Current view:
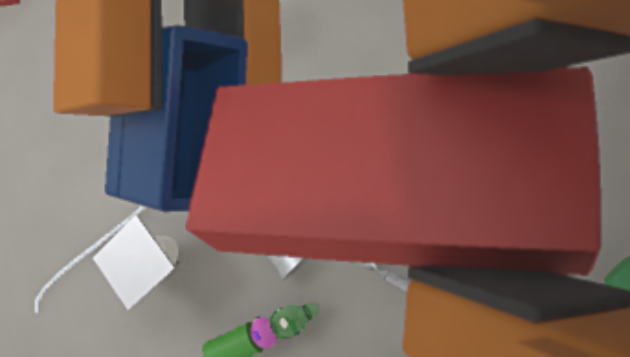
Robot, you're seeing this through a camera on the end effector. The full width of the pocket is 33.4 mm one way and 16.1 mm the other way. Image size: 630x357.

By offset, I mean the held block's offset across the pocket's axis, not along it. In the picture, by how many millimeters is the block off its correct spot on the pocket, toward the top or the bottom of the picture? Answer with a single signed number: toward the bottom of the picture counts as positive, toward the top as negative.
+9.7 mm
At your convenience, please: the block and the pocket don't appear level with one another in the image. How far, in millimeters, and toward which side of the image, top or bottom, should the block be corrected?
Toward the top, 9.7 mm
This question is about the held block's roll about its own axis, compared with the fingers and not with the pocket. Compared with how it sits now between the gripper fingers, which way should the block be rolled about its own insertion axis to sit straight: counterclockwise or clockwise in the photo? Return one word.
counterclockwise
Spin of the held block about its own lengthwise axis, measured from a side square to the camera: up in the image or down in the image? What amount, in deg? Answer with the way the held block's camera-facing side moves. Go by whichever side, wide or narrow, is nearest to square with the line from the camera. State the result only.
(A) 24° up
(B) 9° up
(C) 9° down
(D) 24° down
A
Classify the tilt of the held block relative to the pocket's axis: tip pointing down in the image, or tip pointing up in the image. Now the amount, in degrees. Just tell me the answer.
down, 8°
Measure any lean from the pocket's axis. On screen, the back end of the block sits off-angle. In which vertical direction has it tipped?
Up
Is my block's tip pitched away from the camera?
No.
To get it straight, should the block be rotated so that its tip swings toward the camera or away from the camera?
Away from the camera
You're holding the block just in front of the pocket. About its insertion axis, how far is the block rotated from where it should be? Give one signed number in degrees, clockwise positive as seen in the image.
+24°
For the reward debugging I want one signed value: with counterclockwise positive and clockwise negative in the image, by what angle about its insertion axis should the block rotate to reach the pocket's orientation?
24°
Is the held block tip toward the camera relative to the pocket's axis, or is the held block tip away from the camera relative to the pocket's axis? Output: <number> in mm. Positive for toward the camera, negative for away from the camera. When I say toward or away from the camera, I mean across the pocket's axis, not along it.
2.4
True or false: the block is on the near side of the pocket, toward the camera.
True
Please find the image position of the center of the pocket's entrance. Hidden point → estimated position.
(207, 121)
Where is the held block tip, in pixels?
(215, 169)
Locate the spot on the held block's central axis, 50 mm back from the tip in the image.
(465, 169)
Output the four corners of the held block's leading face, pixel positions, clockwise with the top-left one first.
(216, 93), (240, 120), (213, 245), (185, 226)
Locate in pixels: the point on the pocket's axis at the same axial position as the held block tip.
(230, 123)
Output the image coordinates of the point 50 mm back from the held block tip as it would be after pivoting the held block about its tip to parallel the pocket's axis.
(433, 210)
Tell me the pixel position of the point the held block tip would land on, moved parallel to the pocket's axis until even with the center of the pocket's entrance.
(193, 165)
